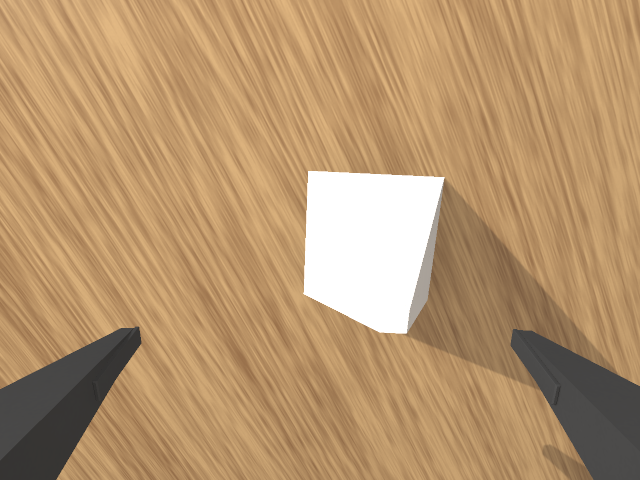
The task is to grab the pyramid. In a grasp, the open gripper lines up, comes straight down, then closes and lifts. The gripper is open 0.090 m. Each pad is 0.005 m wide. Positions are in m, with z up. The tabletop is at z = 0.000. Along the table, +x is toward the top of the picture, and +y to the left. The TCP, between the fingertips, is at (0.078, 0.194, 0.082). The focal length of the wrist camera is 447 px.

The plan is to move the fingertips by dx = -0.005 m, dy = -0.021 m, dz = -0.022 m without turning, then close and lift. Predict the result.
It's held firmly, and lifts cleanly.

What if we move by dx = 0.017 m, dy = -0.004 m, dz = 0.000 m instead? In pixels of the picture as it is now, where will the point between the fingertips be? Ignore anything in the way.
(341, 270)

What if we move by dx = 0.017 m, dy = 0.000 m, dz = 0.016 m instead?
(325, 304)
